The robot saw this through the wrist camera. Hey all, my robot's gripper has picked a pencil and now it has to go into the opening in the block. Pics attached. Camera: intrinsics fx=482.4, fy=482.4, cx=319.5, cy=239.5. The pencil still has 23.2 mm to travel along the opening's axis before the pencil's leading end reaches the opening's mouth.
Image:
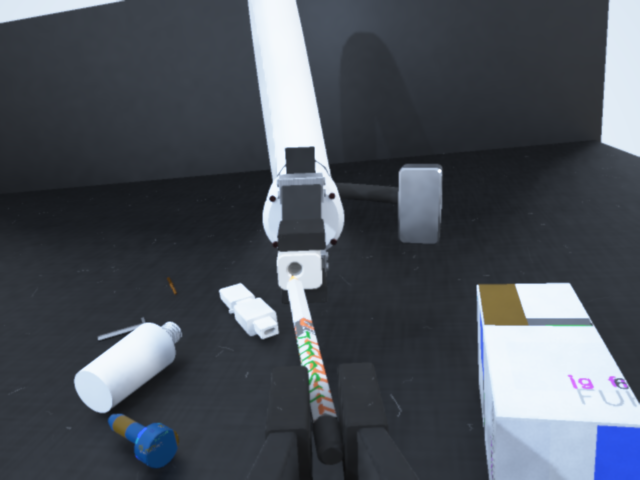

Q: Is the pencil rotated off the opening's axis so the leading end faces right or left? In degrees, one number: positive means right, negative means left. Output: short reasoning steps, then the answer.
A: Leading end at (292, 275)
50 mm back along its center line: (303, 326)
If it were straight, that would be at (288, 327)
The difference has a component of 14.6 px right
At about 2.68 px/mm, that's 14.6 / 2.68 = 5.4 mm
Its tail end leans asin(5.4 / 50) = 6° that way, so its leading end points left
=> -6

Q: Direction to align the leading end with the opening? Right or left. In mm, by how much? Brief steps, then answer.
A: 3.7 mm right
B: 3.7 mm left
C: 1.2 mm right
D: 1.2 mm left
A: Leading end at (292, 275), opening at (295, 269)
Gap along the axis ≈ 23.2 mm
Pushed straight in, it lands at (293, 258)
Its miss has a component of 2.3 px left
Scale that way ≈ 1.93 px/mm
Offset = 2.3 / 1.93 = 1.2 mm
=> C

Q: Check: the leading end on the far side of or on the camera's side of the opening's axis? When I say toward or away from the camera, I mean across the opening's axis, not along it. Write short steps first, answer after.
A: Leading end at (292, 275), opening at (295, 269)
Gap along the axis ≈ 23.2 mm
Pushed straight in, it lands at (293, 258)
Its miss has a component of 11.3 px towards the camera
Scale that way ≈ 1.8 px/mm
Offset = 11.3 / 1.8 = 6.3 mm
=> Camera's side
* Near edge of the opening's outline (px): (295, 262)
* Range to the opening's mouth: 25.2 cm
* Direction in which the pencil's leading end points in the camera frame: [-0.14, -0.31, 0.94]
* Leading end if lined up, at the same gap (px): (294, 288)
